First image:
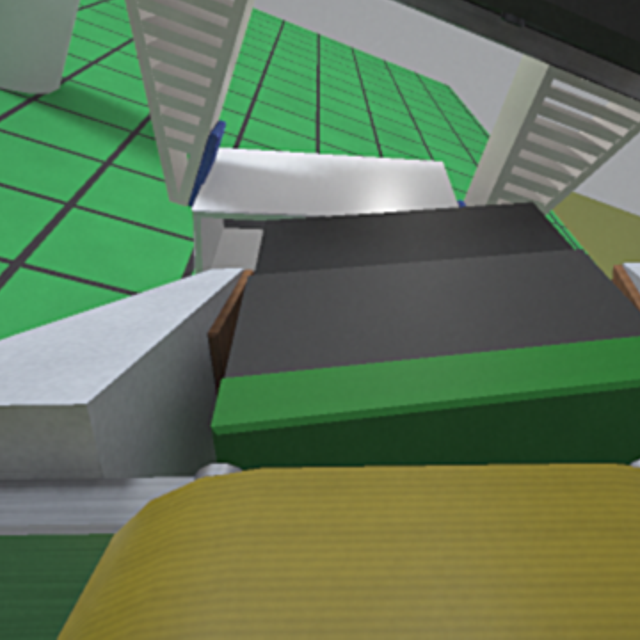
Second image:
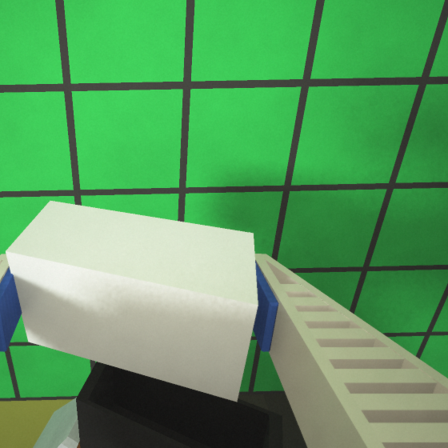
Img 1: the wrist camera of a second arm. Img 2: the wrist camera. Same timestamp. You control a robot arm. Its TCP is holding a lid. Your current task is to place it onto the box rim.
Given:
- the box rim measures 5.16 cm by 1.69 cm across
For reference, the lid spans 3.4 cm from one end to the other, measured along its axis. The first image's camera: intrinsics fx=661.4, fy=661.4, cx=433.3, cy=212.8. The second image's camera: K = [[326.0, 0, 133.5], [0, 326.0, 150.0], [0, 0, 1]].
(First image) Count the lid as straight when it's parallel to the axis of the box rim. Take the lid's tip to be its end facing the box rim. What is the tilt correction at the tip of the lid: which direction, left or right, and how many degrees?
Right, 2°
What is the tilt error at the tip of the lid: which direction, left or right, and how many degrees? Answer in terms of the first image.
Left, 2°
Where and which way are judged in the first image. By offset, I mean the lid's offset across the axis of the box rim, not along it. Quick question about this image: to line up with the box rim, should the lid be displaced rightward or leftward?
It should be displaced rightward.
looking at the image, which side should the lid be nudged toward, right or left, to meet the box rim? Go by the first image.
right
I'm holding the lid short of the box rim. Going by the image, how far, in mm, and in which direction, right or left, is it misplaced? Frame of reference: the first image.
15.2 mm, left
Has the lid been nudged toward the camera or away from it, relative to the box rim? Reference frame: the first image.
Away from it
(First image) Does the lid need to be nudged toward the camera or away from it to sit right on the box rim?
Toward it
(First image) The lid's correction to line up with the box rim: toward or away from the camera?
Toward
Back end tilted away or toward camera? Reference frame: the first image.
toward
